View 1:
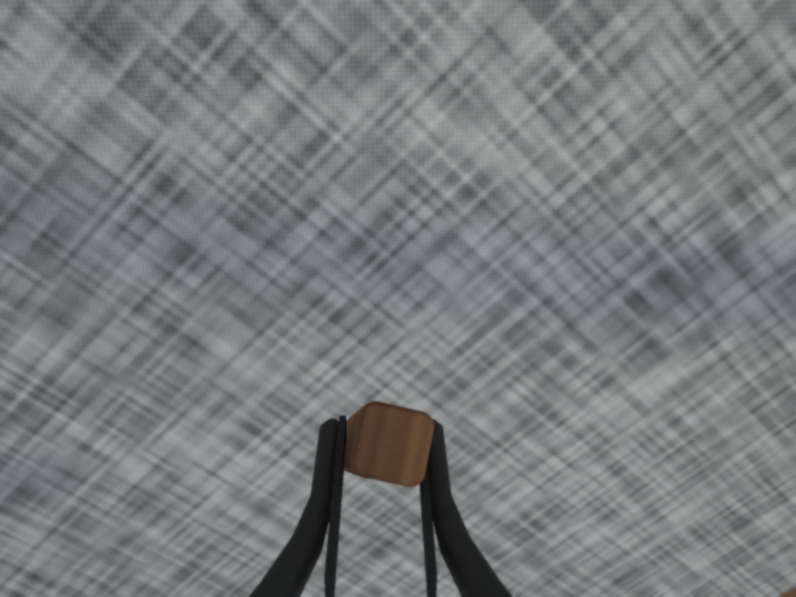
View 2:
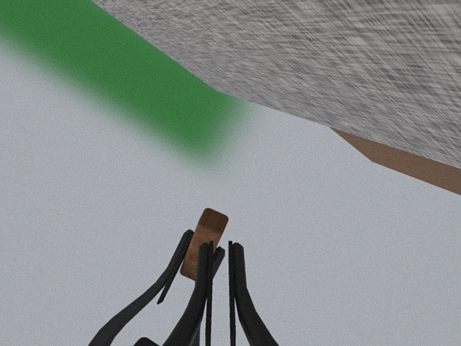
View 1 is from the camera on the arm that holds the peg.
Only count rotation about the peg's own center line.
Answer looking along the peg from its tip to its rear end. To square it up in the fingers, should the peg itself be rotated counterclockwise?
No
